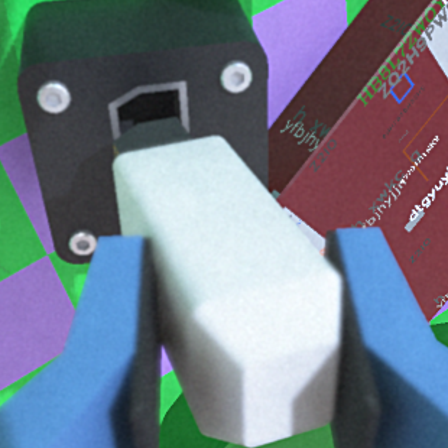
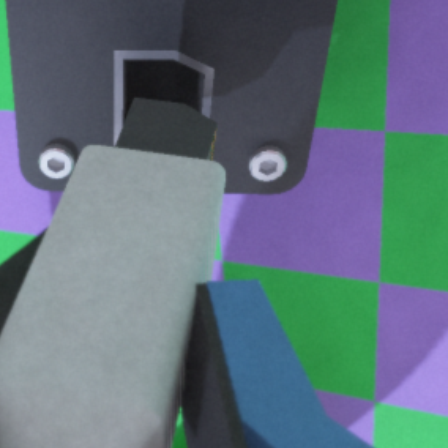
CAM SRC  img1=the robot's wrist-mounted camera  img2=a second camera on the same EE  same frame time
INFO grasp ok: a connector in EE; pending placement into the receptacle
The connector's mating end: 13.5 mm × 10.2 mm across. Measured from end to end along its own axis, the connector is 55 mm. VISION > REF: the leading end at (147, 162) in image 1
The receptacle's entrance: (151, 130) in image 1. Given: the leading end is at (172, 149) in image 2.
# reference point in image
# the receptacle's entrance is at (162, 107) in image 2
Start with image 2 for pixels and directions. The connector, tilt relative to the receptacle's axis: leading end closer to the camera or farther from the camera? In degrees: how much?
Closer, 3°

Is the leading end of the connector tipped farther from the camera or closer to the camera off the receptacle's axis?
Closer

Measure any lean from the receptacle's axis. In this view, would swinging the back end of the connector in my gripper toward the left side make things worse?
Yes

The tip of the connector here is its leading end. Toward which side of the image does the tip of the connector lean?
Right
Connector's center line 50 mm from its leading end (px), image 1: (272, 367)
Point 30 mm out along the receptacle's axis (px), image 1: (170, 235)
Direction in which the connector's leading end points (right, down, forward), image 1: [-0.32, -0.56, 0.76]
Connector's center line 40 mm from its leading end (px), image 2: (93, 388)
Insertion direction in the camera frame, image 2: [0.10, -0.71, 0.70]
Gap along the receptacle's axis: 10.1 mm
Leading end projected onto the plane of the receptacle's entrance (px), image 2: (172, 107)
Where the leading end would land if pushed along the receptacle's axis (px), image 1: (142, 131)
